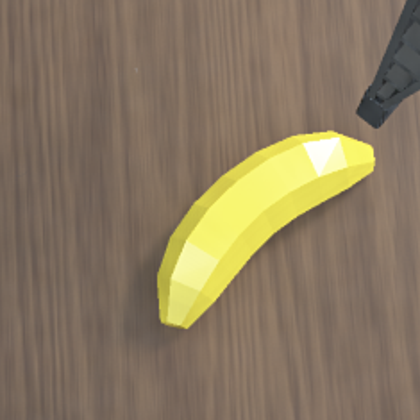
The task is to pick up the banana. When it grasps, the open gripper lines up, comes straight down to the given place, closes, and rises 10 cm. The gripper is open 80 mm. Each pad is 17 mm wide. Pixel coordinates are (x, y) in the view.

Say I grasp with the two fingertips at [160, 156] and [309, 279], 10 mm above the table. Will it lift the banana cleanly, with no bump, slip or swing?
Yes.
